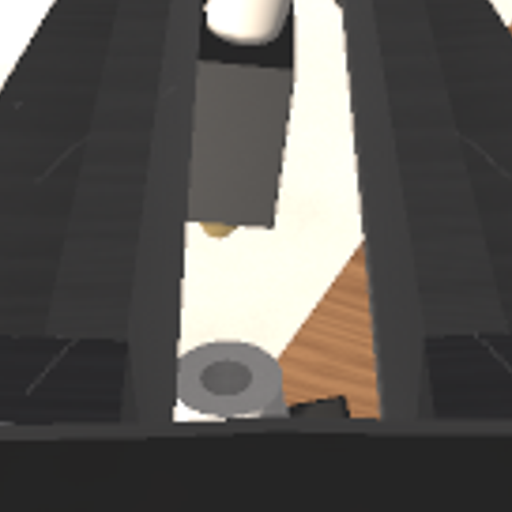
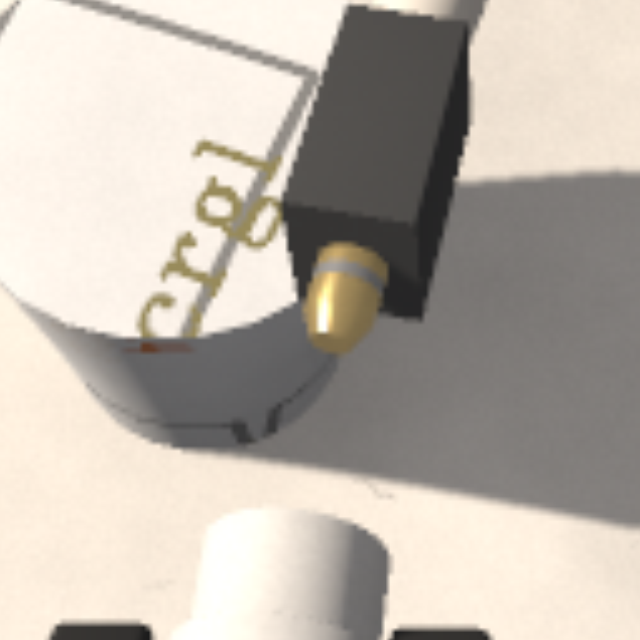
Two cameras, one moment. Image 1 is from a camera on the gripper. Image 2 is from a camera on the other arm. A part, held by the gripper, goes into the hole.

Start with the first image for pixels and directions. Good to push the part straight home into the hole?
Not yet. Swing the part's rear end 7° left and 5° to the far side, pivoting on its tip. Move the part 4.8 mm to the near side. Then push it straight in.
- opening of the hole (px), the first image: (226, 377)
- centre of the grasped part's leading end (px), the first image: (217, 228)
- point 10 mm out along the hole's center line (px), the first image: (223, 328)
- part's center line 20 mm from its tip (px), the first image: (232, 114)
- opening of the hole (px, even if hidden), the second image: (297, 551)
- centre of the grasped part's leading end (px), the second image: (330, 343)
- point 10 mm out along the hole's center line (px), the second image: (311, 450)
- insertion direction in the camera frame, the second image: [-0.13, 0.92, -0.38]
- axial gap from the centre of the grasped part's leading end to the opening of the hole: 24.4 mm
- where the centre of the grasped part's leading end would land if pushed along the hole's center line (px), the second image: (297, 575)
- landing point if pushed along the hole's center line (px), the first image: (224, 355)
